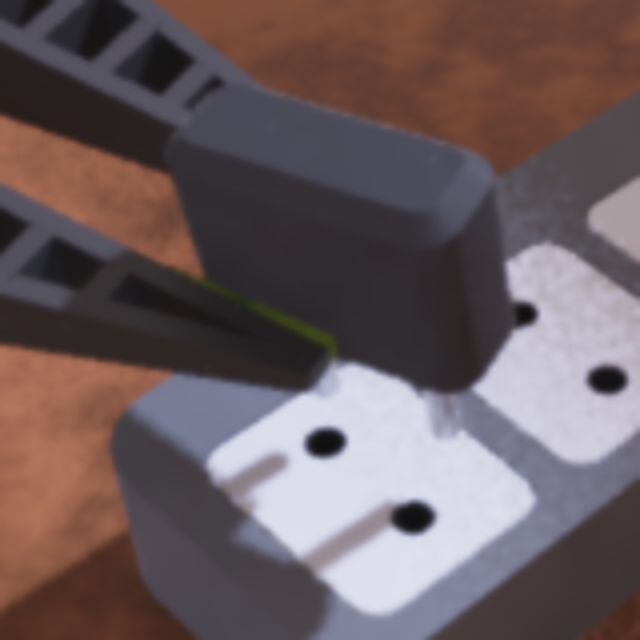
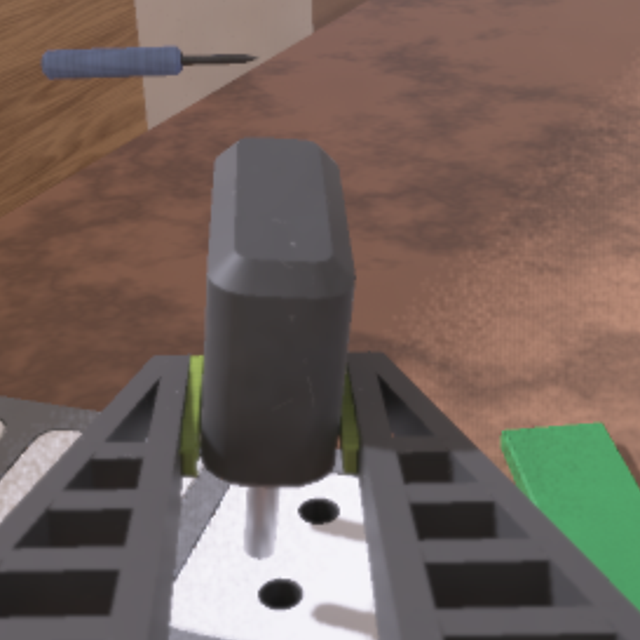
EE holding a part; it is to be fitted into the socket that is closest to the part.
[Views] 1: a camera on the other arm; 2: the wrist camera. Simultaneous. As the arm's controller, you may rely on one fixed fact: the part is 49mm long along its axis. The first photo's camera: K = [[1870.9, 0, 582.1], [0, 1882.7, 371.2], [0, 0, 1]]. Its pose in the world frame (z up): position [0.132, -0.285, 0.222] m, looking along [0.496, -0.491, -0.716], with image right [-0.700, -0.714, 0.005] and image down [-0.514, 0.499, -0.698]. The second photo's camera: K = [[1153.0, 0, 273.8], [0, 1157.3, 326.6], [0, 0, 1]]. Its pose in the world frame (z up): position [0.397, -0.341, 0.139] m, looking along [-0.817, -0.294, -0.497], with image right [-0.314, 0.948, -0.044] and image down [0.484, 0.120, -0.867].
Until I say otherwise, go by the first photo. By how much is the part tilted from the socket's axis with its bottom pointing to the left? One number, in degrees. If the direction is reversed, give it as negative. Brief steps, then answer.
Bottom at [385, 409]
30 mm back along its center line: [349, 258]
If it were straight, that would be at [369, 244]
The difference has a component of 21.2 px to the left
At about 8.06 px/mm, that's 21.2 / 8.06 = 2.6 mm
Its top leans asin(2.6 / 30) = 5° that way, so its bottom points to the right
Final answer: -5
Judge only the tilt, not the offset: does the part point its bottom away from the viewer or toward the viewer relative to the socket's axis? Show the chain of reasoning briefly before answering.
If it were straight, the part would be seen about 43° from end-on
It's seen about 40° from end-on
Its top leans 43 - 40 = 3° toward the viewer, so its bottom points away from the viewer
Final answer: Away
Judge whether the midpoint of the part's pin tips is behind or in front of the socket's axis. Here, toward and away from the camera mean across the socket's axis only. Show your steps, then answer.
The first photo: bottom at [385, 409], socket at [368, 479]
The second photo: bottom at [258, 505], socket at [300, 550]
Let g be the gap along the axis, d the offset away from the first photo's camera, and s the offset to the right in the first photo
s ≈ 3.4 mm
In the first photo it looks 9.2 mm out along the axis: 0.66 g + 0.75 d - 0.01 s = 9.2
In the second photo it looks 6.6 mm out along the axis: 0.76 g - 0.38 d + 0.53 s = 6.6
Solving: g = 8.7 mm, d = 4.7 mm
Final answer: Behind
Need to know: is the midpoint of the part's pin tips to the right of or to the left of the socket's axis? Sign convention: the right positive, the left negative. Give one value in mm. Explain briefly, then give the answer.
Bottom at [385, 409], socket at [368, 479]
Gap along the axis ≈ 8.7 mm
Pushed straight in, it lands at [390, 451]
Its miss has a component of 24.5 px to the right
Scale that way ≈ 7.23 px/mm
Offset = 24.5 / 7.23 = 3.4 mm
Final answer: 3.4
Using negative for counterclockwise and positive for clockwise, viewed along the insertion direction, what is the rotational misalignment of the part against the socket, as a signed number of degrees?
-19°
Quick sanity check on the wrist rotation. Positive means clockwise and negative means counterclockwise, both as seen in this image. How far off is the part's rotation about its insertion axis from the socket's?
-19°
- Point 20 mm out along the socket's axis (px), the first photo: [356, 378]
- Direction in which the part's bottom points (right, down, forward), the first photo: [0.07, 0.64, 0.77]
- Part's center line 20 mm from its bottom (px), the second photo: [266, 390]
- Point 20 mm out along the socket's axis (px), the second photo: [295, 439]
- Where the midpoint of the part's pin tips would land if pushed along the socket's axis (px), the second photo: [261, 552]
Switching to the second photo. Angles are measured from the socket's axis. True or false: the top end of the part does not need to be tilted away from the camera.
False
